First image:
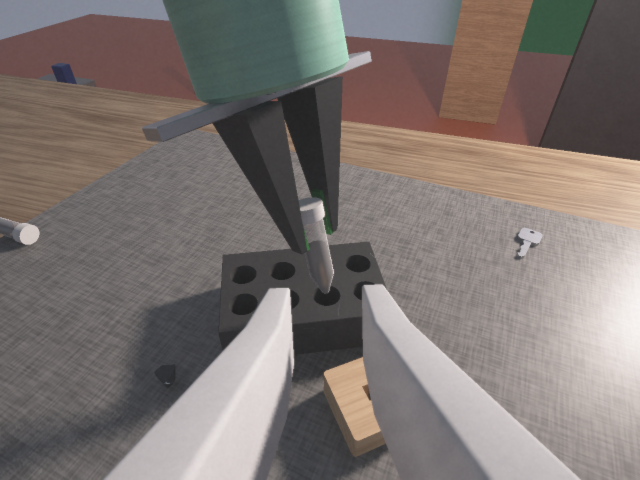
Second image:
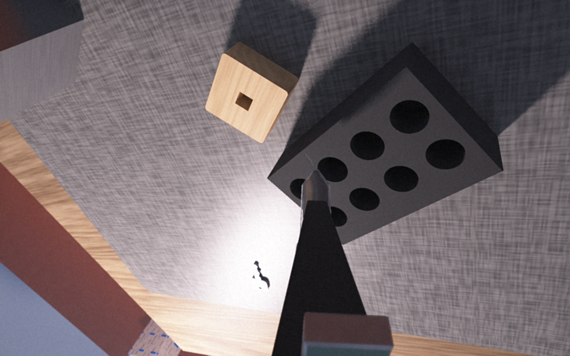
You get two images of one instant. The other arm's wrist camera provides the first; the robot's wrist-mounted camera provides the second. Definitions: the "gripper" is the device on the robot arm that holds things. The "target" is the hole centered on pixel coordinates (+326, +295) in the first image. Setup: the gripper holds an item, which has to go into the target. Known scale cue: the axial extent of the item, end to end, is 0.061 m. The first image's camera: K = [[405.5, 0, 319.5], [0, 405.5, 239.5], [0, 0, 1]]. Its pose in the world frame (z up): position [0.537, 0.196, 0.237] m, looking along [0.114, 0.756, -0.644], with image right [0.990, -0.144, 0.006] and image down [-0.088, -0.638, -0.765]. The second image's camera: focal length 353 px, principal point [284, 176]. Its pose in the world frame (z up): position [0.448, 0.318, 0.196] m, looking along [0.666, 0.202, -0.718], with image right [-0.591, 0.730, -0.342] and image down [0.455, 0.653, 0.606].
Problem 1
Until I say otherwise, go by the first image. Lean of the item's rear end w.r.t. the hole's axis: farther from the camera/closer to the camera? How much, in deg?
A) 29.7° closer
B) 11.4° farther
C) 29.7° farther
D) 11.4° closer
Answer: B

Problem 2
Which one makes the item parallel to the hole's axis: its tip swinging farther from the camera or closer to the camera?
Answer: Farther

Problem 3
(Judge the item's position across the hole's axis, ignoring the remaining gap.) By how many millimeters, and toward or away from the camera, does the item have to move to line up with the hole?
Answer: 10 mm away from the camera.

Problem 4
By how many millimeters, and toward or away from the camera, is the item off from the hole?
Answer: 10 mm toward the camera.

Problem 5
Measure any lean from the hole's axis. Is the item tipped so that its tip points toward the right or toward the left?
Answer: Its tip points toward the right.
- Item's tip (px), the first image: [325, 292]
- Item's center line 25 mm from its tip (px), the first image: [318, 258]
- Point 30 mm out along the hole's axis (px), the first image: [327, 262]
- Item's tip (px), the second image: [316, 171]
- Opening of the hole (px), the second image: [332, 169]
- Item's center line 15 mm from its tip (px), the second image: [315, 189]
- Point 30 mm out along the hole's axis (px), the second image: [318, 203]
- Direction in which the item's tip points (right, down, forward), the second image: [0.07, -0.66, 0.75]
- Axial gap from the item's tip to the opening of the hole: 14 mm
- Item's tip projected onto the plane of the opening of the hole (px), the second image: [322, 156]
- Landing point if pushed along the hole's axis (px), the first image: [325, 307]
